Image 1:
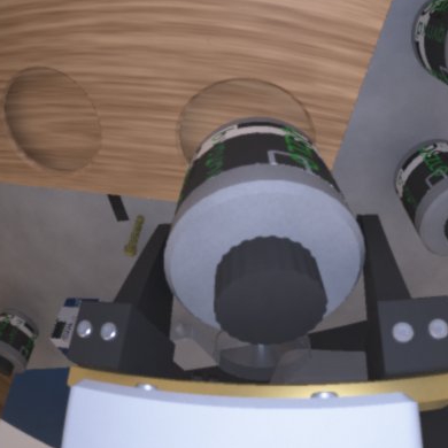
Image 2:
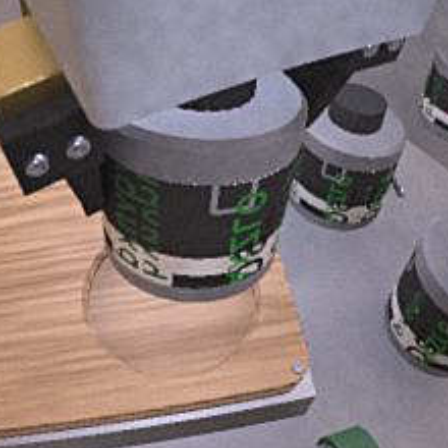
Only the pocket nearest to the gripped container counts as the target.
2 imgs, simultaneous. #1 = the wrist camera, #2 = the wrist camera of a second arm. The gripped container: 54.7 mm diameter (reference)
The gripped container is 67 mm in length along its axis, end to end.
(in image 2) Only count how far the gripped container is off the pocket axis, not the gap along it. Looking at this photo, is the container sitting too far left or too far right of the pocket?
It's sitting too far right.
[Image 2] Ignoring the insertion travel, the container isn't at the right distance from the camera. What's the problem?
It's too far from the camera.
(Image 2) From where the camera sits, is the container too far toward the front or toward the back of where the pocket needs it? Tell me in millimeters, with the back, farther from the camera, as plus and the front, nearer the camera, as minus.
+3.9 mm
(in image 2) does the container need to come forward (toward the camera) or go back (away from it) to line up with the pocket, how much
forward, 3.9 mm
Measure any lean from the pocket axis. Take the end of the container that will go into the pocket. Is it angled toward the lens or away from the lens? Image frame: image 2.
Toward the lens
